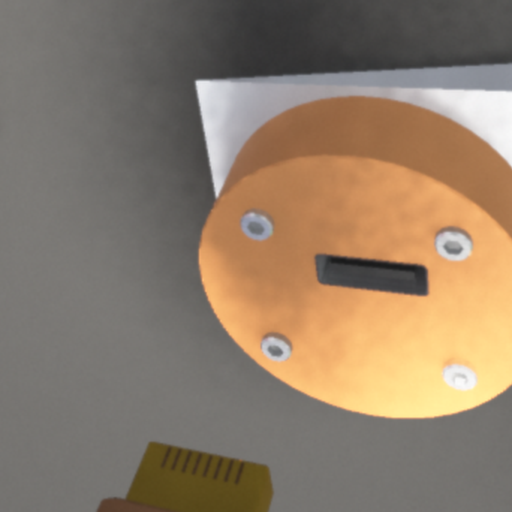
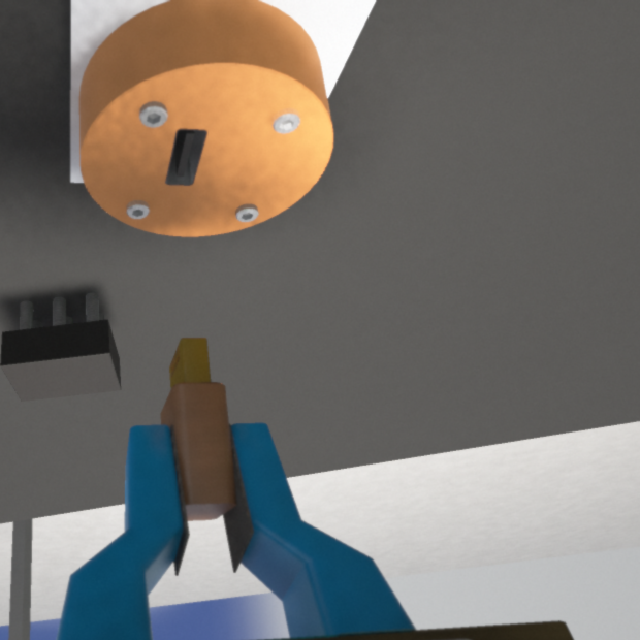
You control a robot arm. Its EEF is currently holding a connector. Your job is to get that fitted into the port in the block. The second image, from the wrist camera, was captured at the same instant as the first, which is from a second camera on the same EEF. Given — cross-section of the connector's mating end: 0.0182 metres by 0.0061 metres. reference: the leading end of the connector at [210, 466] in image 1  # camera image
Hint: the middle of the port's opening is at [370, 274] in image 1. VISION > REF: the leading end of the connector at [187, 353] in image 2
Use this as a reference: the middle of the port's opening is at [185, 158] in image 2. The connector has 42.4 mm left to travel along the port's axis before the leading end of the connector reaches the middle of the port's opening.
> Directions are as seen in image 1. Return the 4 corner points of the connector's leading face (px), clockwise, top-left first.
[148, 439], [269, 464], [274, 493], [155, 467]

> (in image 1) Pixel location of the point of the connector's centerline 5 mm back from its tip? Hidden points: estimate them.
[199, 496]

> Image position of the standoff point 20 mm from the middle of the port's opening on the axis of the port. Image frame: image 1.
[351, 362]

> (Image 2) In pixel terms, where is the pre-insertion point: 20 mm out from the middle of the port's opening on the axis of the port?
[191, 231]

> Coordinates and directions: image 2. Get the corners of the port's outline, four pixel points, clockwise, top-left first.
[178, 129], [206, 130], [191, 184], [166, 183]

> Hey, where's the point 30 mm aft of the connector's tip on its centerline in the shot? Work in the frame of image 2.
[197, 478]

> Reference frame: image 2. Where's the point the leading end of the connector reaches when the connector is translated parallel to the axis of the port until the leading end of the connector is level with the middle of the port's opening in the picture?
[176, 201]

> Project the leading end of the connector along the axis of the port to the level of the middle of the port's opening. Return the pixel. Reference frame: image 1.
[279, 266]

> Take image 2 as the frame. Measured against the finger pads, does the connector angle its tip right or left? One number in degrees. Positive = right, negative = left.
0

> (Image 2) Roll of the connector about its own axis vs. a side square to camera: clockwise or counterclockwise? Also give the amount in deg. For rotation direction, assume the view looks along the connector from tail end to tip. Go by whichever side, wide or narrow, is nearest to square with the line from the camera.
clockwise, 12°

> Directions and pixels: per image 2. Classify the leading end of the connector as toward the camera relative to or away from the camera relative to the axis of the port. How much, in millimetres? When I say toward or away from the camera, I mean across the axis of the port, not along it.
away, 16.0 mm

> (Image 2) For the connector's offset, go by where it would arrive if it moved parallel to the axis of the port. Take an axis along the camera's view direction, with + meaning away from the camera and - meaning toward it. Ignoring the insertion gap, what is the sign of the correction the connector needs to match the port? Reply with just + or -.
-

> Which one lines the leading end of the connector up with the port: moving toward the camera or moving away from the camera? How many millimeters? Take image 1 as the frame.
toward, 5.2 mm

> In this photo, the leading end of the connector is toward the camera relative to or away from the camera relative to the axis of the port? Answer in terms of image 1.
away
